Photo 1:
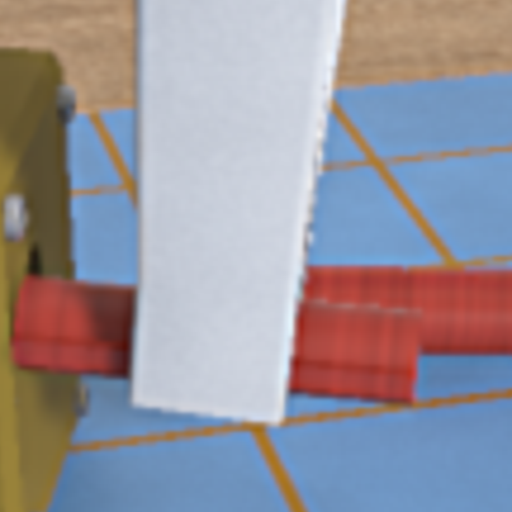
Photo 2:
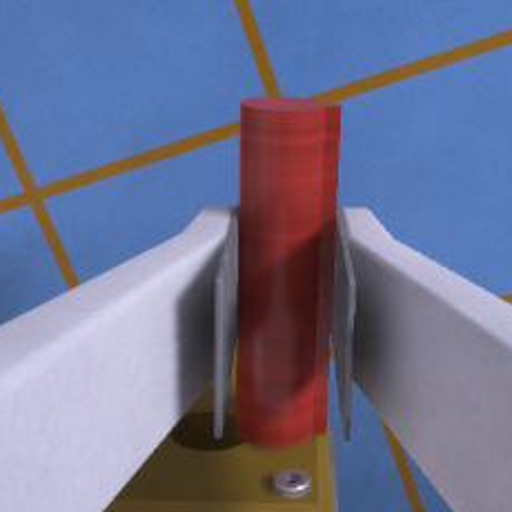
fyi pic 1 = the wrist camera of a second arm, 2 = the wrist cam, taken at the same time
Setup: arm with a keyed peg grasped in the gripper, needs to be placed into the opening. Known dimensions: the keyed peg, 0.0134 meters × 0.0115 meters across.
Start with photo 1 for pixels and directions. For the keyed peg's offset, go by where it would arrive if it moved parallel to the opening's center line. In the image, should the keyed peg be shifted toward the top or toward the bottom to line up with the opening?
Toward the top
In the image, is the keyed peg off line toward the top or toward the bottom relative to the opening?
Toward the bottom
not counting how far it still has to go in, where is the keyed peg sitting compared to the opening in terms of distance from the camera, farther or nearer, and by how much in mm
nearer, 9 mm
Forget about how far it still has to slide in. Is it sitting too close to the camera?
Yes
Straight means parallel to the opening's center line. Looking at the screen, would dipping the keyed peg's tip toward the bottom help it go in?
Yes
